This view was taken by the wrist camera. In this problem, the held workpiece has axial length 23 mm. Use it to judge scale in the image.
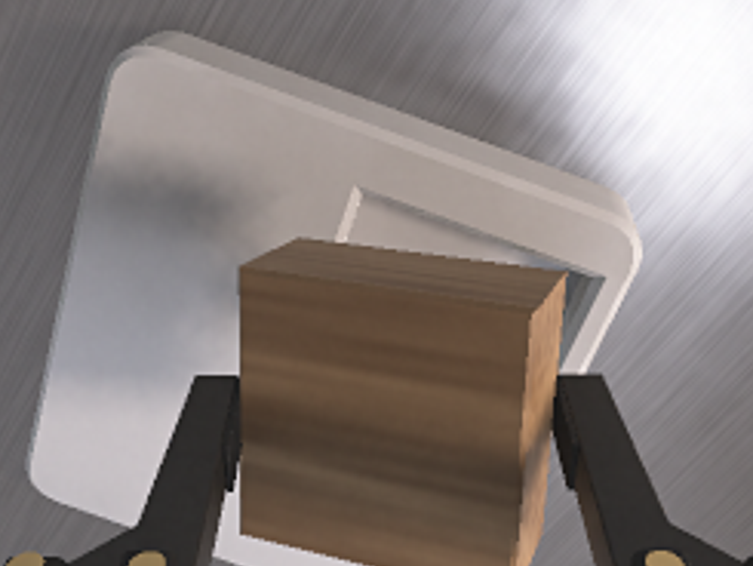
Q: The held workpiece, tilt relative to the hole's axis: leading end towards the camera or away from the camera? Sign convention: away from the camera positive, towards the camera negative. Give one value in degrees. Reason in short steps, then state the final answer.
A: Leading end at (420,382)
20 mm back along its center line: (380,426)
If it were straight, that would be at (410,448)
The difference has a component of 13.7 px towards the camera
At about 5.34 px/mm, that's 13.7 / 5.34 = 2.6 mm
Its tail end leans asin(2.6 / 20) = 7° that way, so its leading end points away from the camera
Answer: 7
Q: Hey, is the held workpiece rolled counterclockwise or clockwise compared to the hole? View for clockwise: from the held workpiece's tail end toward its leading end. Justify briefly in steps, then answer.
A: Across its leading end, its midline runs from (303,362) to (550,405)
Matched to the hole, that would run from (309,325) to (539,444)
So it's rolled about 19° counterclockwise
Answer: counterclockwise
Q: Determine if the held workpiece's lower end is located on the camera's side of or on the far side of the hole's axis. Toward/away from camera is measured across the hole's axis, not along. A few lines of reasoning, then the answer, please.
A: Leading end at (420,382), hole at (434,341)
Gap along the axis ≈ 35.1 mm
Pushed straight in, it lands at (434,296)
Its miss has a component of 44.1 px towards the camera
Scale that way ≈ 4.24 px/mm
Offset = 44.1 / 4.24 = 10.4 mm
Answer: camera's side
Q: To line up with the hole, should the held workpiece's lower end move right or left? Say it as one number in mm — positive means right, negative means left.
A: 1.5
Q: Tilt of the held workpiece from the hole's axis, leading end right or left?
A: right
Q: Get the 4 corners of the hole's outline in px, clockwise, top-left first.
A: (360,197), (593,281), (501,469), (291,394)
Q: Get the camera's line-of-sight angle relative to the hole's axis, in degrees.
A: 28
